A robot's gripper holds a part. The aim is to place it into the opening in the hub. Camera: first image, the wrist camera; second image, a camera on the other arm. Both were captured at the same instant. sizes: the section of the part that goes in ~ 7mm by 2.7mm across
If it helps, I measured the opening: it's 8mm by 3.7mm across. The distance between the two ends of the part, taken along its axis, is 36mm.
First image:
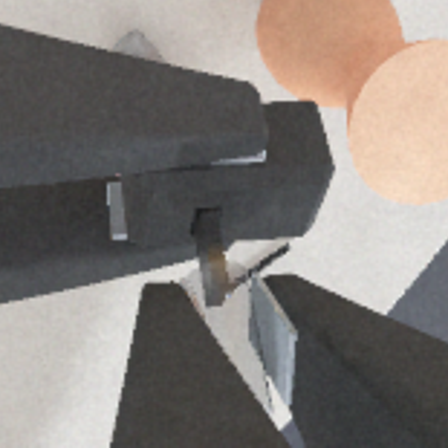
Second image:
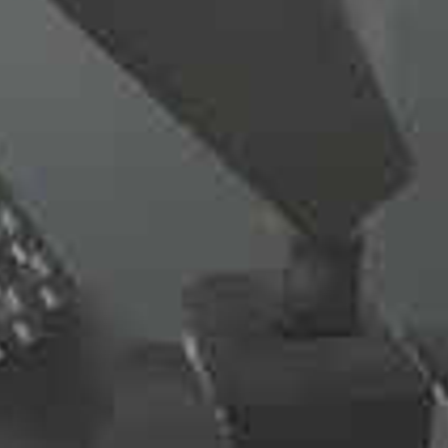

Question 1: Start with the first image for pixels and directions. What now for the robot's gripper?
It's lined up and straight, so push it straight in.
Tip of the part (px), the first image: (205, 222)
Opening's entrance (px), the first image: (205, 222)
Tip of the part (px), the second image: (320, 327)
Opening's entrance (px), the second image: (321, 329)
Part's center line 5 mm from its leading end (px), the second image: (322, 281)
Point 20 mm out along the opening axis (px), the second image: (332, 139)
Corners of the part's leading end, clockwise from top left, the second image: (282, 324), (350, 320), (357, 330), (288, 334)
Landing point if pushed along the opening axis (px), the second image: (319, 329)
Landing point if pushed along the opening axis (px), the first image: (205, 222)
